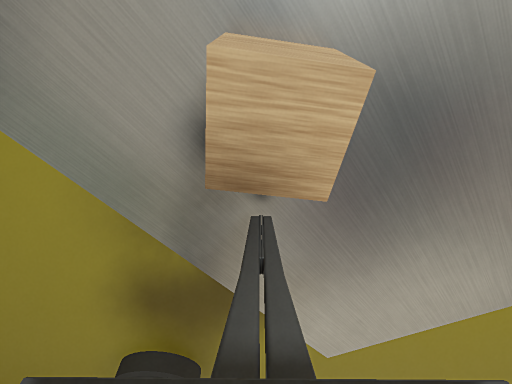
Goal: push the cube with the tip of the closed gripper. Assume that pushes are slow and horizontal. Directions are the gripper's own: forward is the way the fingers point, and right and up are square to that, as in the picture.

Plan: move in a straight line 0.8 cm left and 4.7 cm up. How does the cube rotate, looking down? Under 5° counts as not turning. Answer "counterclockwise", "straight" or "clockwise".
clockwise

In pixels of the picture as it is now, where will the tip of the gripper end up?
(242, 140)
